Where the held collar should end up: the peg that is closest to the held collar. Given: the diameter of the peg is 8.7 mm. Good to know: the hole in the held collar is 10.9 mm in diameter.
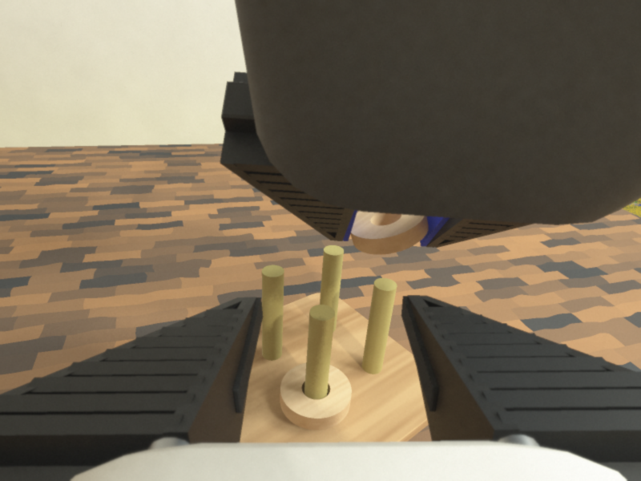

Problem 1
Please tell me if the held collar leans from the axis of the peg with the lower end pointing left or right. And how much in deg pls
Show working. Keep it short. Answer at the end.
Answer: Lower end at [389, 233]
10 mm back along its center line: [383, 208]
If it were straight, that would be at [394, 207]
The difference has a component of 9.8 px left
At about 2.95 px/mm, that's 9.8 / 2.95 = 3.3 mm
Its upper end leans asin(3.3 / 10) = 19° that way, so its lower end points right
Final answer: 19° right
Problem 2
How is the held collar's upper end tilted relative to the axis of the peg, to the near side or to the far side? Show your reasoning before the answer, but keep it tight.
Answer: Lower end at [389, 233]
10 mm back along its center line: [383, 208]
If it were straight, that would be at [394, 207]
The difference has a component of 1.1 px to the near side
At about 1.13 px/mm, that's 1.1 / 1.13 = 1.0 mm
Its upper end leans asin(1.0 / 10) = 6° that way, so its lower end points to the far side
Final answer: near side
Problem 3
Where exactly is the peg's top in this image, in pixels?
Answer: [385, 284]
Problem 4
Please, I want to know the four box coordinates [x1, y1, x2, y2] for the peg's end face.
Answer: [374, 277, 396, 290]
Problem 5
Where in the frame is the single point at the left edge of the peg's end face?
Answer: [374, 282]
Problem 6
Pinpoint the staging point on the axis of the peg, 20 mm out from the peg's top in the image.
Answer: [393, 237]
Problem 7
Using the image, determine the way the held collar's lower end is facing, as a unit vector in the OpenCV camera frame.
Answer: [0.29, 0.83, 0.47]
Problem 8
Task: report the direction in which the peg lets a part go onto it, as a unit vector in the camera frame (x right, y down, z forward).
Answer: [-0.06, 0.88, 0.47]
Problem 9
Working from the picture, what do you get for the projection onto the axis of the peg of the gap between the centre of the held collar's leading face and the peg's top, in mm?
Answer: 21.8
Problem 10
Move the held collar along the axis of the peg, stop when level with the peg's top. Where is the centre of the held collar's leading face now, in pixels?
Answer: [381, 284]
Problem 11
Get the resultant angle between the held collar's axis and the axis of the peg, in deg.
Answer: 20
